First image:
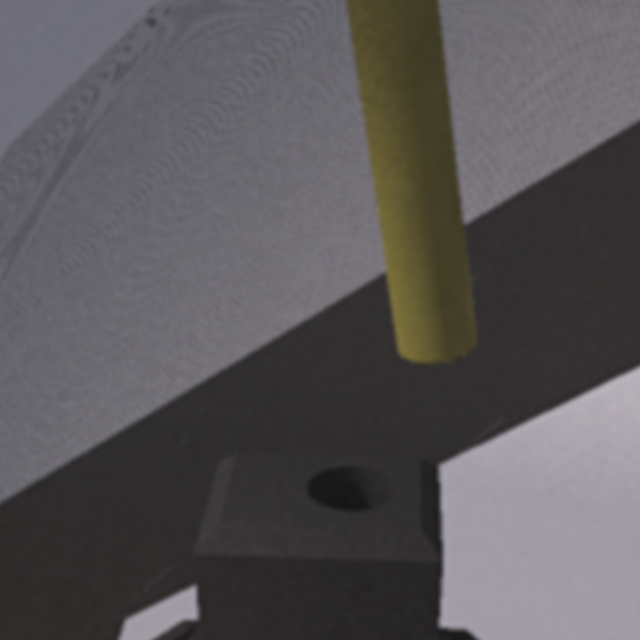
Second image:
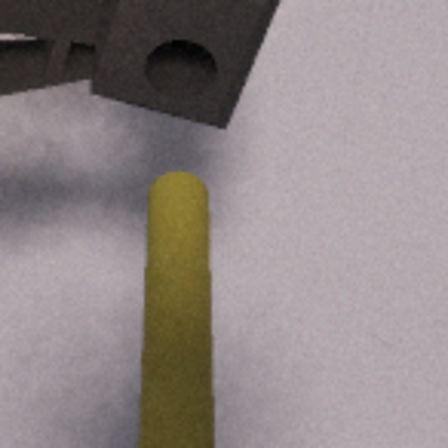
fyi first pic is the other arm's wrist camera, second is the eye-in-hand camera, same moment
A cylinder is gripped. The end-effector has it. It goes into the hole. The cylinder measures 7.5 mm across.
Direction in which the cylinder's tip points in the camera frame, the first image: [0.16, 0.84, 0.52]
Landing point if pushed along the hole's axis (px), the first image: [431, 477]
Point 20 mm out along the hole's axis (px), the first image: [355, 298]
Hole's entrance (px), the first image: [352, 487]
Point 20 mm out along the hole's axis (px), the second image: [174, 175]
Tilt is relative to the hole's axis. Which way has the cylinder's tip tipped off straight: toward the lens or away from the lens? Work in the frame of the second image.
Away from the lens, by 10°.
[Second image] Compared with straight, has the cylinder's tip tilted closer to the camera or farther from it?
Farther from the camera.
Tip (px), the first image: [438, 350]
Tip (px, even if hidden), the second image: [178, 194]
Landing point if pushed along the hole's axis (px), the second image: [182, 122]
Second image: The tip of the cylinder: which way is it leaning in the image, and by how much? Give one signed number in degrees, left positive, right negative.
2°
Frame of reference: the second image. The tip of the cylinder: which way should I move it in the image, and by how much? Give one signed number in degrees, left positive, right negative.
-2°
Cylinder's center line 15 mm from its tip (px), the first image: [418, 196]
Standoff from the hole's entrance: 13.9 mm
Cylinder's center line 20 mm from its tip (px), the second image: [177, 290]
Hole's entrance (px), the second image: [180, 69]
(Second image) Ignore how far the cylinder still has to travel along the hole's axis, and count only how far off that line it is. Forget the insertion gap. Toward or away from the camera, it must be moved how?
Toward the camera
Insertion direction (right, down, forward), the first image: [-0.01, 0.85, 0.52]
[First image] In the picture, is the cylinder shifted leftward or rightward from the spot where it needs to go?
It's shifted rightward.
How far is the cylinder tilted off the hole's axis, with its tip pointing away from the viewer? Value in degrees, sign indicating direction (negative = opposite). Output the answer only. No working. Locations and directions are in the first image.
1
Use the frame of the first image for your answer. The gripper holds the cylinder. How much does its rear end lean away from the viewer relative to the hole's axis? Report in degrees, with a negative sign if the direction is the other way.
-1
